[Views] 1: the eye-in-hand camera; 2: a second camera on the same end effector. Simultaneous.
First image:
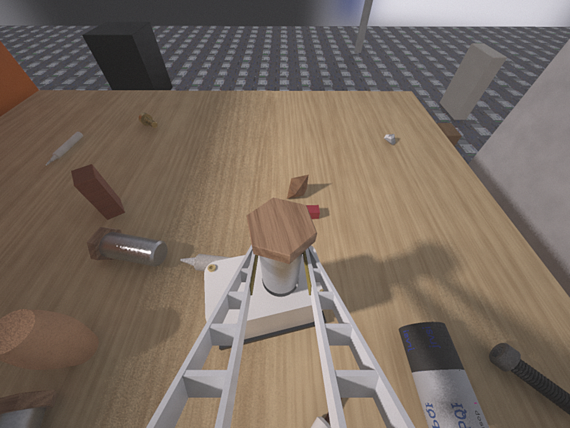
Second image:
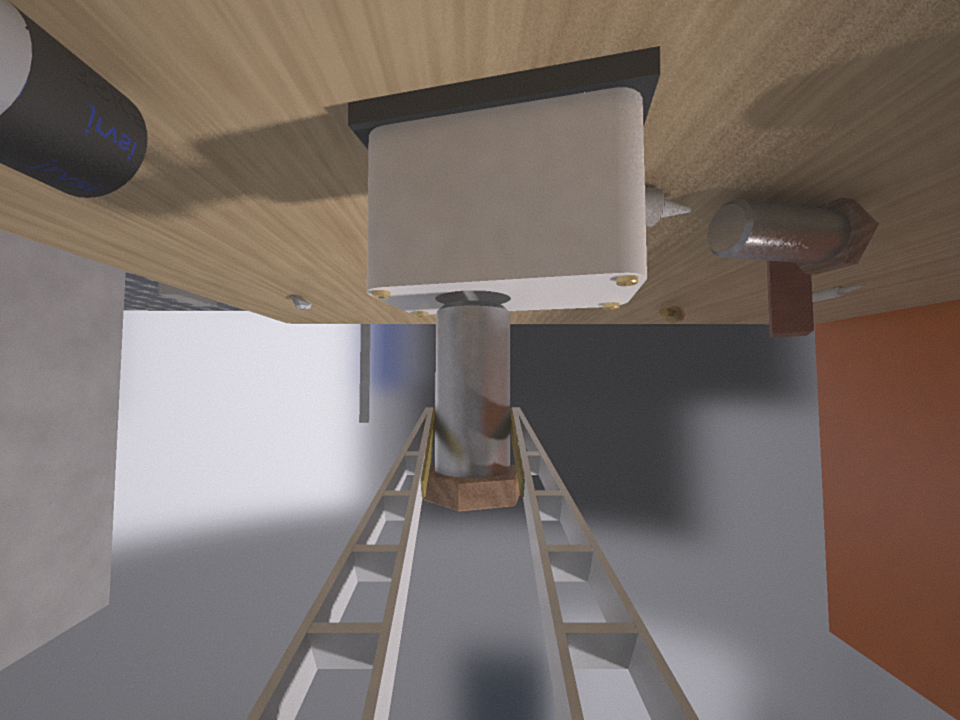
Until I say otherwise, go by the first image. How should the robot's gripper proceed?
It's lined up and straight, so push it straight in.
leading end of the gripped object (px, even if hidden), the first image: [280, 276]
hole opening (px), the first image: [280, 278]
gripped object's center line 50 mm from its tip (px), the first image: [280, 237]
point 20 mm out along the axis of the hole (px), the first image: [280, 265]
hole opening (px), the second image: [473, 299]
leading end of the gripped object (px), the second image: [473, 307]
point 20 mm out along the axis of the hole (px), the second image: [473, 358]
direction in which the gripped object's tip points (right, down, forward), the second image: [0.00, -1.00, 0.06]
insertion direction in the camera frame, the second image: [0.00, -1.00, 0.05]
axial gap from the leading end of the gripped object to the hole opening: 2.7 mm
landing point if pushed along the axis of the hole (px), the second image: [473, 299]
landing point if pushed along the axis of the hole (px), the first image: [280, 278]
